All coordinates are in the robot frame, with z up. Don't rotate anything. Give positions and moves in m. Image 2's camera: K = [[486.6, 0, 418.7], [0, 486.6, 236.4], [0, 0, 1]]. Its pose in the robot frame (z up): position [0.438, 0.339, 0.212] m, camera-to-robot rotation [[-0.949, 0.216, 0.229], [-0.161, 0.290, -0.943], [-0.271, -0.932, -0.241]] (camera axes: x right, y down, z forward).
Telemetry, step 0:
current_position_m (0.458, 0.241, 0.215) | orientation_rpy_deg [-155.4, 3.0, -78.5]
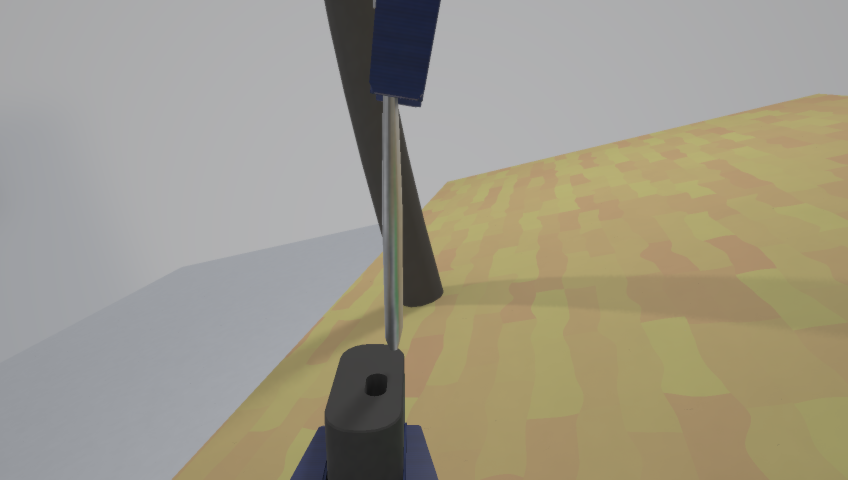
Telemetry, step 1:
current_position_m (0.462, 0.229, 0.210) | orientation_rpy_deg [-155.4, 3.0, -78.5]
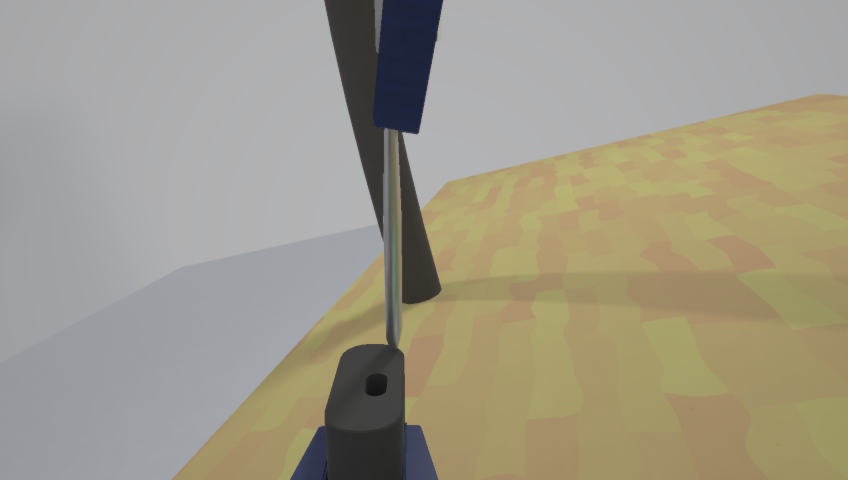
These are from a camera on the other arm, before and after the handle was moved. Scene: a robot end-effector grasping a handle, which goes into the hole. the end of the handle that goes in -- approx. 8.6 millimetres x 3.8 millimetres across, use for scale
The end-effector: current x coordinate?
0.462 m
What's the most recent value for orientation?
[-155.4, 3.0, -78.5]
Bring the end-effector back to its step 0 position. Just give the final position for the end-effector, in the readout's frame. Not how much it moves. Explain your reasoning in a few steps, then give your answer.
Now at (0.462, 0.229, 0.210)
Move by (-0.004, 0.012, 0.005)
x: 0.462 - 0.004 = 0.458
y: 0.229 + 0.012 = 0.241
z: 0.210 + 0.005 = 0.215
=> (0.458, 0.241, 0.215)
